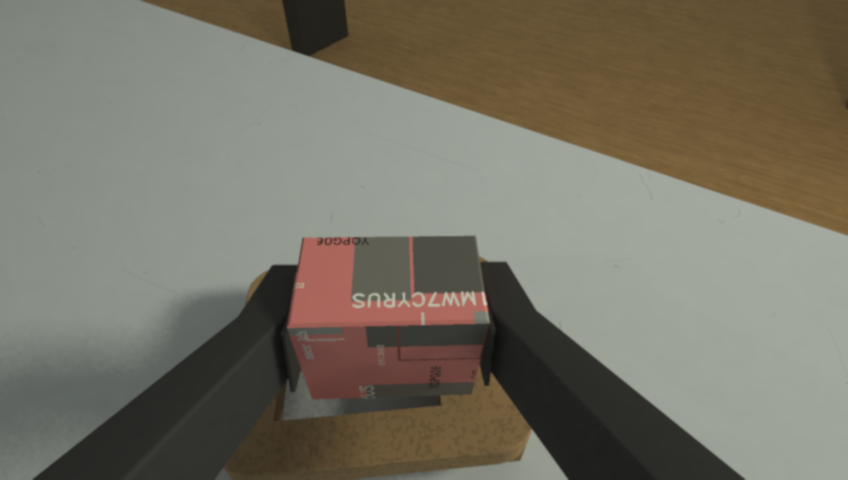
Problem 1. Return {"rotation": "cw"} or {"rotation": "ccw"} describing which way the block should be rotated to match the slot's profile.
{"rotation": "ccw"}

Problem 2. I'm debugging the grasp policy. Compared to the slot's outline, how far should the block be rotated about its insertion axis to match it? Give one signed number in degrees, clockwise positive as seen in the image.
-3°

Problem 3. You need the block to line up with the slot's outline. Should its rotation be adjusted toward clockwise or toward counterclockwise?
It should be adjusted toward counterclockwise.

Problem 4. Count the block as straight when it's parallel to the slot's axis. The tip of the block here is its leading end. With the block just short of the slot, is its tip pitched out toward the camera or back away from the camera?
Back away from the camera

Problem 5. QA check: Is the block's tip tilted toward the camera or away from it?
The tip is tilted 3° away from the camera.

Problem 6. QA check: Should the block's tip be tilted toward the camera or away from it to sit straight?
The tip should be tilted 3° toward the camera.

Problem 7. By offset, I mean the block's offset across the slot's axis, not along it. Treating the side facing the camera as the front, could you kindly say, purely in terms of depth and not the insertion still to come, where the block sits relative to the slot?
In front of it

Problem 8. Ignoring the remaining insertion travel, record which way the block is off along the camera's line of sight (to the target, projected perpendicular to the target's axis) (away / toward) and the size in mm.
Toward, 3.5 mm

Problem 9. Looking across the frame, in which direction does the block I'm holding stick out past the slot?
To the right.

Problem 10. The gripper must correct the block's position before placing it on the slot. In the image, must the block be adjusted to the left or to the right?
To the left
